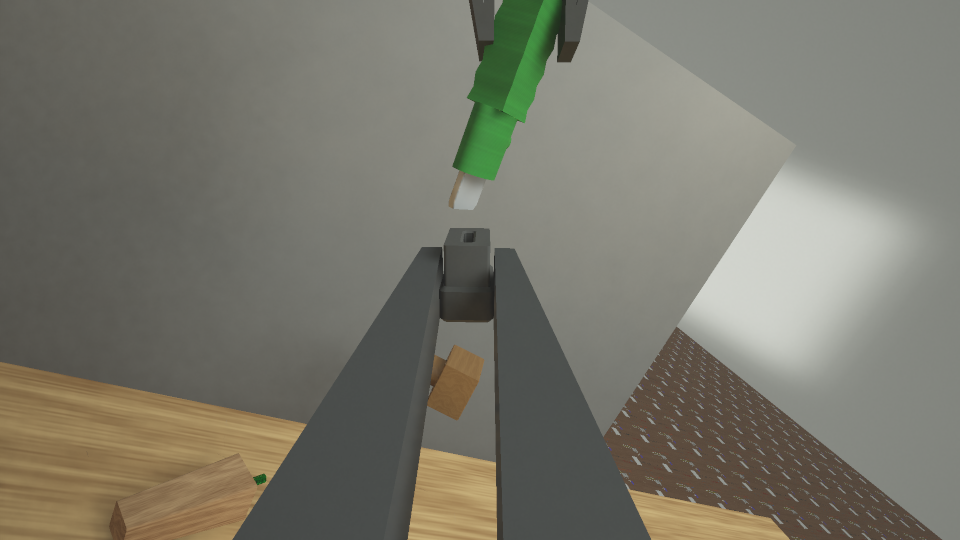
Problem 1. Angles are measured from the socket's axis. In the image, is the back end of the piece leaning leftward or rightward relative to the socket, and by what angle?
Rightward, 20°

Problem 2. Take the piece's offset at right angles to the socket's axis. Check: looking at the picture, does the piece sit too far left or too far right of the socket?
Too far left
